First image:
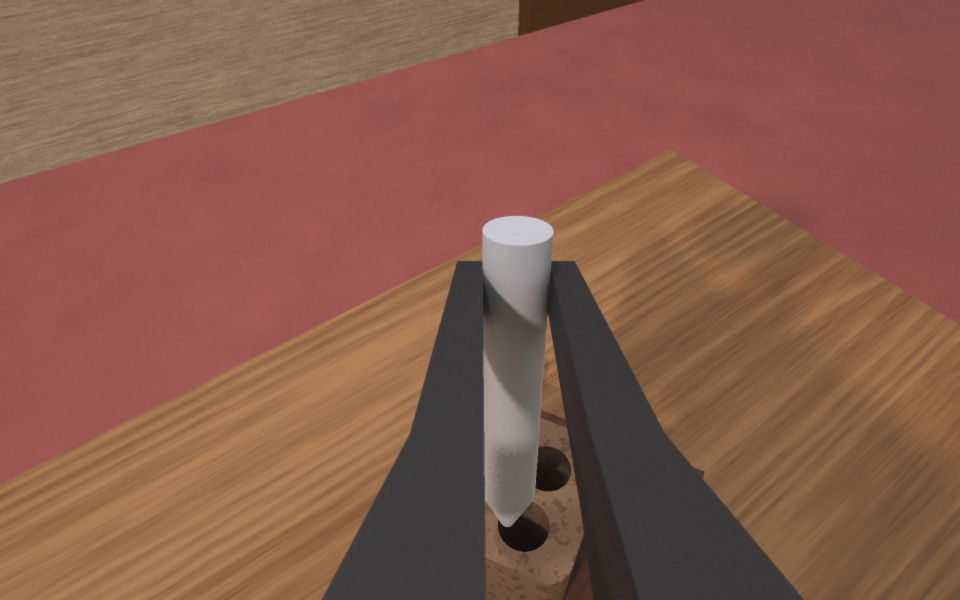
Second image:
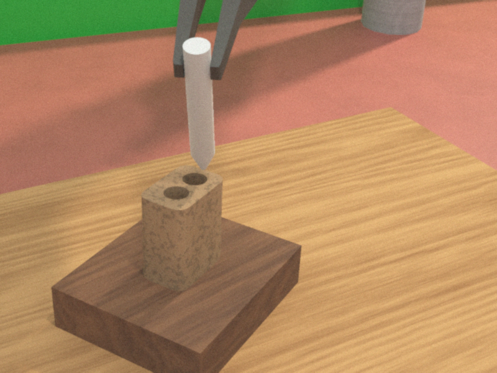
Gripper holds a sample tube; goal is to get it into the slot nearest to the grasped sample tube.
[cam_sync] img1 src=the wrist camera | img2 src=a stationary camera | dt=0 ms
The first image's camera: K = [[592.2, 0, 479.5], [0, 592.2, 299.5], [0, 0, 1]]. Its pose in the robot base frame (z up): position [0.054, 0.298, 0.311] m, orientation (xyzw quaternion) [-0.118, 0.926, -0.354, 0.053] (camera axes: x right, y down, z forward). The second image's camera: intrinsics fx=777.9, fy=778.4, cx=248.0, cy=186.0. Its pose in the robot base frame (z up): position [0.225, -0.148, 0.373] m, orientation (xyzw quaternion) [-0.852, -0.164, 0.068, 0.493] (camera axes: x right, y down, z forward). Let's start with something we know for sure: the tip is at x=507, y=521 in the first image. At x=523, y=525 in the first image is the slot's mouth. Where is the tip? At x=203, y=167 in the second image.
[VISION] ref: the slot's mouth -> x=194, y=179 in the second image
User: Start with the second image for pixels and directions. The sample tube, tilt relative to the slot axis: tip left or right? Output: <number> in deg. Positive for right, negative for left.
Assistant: 3
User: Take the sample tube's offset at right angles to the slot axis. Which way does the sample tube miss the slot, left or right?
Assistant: right
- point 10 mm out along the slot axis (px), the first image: x=525, y=511
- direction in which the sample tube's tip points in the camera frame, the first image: [0.00, 0.85, 0.52]
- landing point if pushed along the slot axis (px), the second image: x=203, y=178
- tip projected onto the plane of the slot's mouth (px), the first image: x=506, y=531
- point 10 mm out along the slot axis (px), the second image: x=194, y=164
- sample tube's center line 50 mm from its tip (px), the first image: x=512, y=384
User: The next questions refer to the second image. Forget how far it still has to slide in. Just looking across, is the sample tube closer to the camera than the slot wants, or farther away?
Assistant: farther away
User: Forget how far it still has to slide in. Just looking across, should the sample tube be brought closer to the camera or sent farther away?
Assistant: closer
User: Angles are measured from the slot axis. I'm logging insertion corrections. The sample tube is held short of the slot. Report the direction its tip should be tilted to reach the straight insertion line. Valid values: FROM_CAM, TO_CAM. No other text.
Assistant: TO_CAM
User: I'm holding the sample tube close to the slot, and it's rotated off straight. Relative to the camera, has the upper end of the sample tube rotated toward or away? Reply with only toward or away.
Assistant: toward
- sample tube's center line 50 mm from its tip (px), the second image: x=200, y=105
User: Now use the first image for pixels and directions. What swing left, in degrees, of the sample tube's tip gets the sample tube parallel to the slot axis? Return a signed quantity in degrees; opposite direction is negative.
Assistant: 1
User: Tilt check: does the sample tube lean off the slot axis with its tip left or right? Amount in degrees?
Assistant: right, 1°
